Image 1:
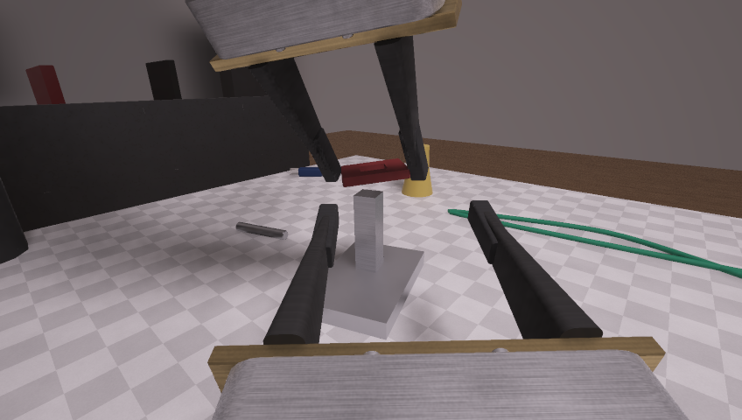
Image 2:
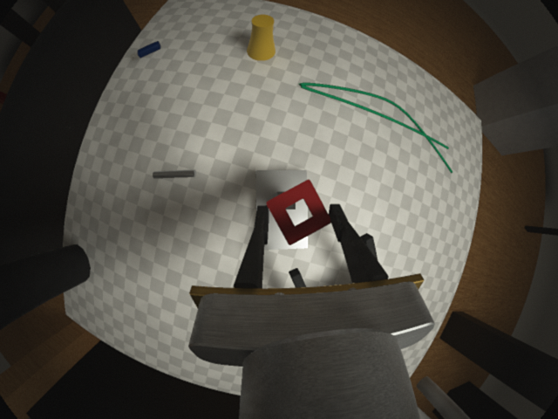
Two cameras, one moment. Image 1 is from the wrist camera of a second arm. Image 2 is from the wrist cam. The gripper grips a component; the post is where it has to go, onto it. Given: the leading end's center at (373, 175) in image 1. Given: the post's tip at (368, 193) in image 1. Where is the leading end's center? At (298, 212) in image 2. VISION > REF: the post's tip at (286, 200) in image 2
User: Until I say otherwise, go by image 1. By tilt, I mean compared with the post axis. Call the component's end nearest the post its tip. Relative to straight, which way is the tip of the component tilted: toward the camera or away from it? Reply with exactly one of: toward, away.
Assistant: toward
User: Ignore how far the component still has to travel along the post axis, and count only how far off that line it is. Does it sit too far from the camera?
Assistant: No.
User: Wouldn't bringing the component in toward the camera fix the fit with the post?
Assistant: No
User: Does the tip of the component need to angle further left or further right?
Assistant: Further left
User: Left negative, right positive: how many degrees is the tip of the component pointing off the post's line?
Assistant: 5.9°
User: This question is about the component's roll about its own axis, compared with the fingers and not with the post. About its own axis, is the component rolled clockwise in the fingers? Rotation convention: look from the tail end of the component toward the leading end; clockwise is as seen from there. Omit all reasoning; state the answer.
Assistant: No
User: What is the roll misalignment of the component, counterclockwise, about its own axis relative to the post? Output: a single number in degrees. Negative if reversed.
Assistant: 27.3
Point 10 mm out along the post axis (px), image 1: (368, 179)
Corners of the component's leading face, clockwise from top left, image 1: (342, 173), (399, 166), (411, 178), (343, 187)
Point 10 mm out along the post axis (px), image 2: (288, 200)
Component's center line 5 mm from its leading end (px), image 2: (299, 212)
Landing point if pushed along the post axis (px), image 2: (295, 211)
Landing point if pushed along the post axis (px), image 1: (374, 199)
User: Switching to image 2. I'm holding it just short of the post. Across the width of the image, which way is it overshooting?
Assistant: To the right.
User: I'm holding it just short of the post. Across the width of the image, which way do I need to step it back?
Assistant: To the left.
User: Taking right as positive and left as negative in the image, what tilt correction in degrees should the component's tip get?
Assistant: -6.3°
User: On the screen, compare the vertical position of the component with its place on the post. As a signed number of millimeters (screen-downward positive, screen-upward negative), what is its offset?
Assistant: +9.8 mm
